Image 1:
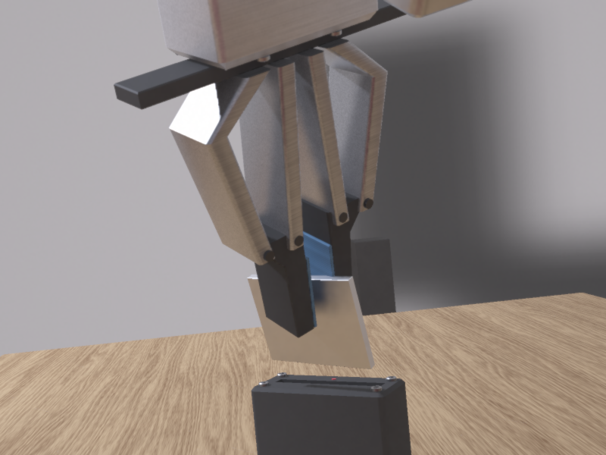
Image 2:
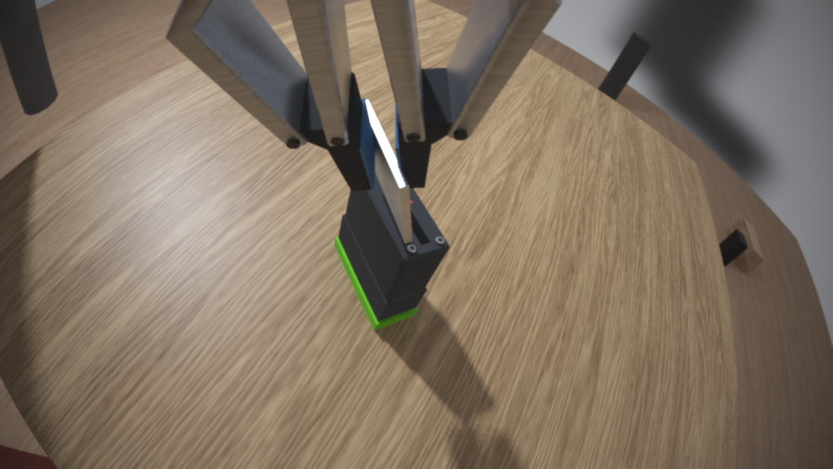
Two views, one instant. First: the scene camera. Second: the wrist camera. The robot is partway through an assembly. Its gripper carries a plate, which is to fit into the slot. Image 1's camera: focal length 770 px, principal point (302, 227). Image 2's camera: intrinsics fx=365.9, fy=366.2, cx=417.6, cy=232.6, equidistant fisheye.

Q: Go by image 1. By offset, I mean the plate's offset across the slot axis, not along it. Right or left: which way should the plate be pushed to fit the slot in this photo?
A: It should be pushed to the right.
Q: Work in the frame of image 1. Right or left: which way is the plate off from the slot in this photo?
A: It's off to the left.
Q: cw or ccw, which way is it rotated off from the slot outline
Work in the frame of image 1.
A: cw
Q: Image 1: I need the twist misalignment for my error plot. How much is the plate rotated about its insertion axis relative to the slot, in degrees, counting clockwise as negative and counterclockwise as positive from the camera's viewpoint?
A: -6.0°
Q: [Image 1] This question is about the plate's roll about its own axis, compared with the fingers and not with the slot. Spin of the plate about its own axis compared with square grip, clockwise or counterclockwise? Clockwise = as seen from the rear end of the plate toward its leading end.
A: counterclockwise
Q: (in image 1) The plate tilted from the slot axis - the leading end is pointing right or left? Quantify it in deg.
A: 9.0° right
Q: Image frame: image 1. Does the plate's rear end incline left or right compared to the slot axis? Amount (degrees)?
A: 9.0° left
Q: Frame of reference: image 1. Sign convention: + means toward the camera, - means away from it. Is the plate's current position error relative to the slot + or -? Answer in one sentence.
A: The error is +.
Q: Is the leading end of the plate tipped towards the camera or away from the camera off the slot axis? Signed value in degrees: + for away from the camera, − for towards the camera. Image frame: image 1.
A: 17.1
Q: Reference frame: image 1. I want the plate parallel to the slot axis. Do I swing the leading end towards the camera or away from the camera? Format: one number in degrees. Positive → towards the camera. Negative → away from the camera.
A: 17.1
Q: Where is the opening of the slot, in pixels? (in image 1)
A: (328, 382)
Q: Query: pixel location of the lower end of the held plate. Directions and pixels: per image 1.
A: (321, 362)
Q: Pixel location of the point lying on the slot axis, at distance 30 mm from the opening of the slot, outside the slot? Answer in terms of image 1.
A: (322, 320)
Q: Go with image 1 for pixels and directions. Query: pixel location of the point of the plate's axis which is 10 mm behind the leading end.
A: (316, 343)
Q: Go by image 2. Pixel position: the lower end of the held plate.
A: (390, 198)
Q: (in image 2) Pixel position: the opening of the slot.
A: (402, 204)
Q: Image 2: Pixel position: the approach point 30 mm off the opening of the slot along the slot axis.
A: (417, 165)
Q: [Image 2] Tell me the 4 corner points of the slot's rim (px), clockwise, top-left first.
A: (377, 170), (386, 169), (430, 242), (421, 245)
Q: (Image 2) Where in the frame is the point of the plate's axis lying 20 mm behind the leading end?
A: (386, 174)
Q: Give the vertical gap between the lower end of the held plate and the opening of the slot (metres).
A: 0.0130
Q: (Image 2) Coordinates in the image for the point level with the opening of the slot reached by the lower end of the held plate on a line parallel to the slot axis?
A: (384, 214)
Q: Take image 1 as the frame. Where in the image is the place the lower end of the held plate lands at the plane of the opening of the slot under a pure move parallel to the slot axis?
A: (324, 390)
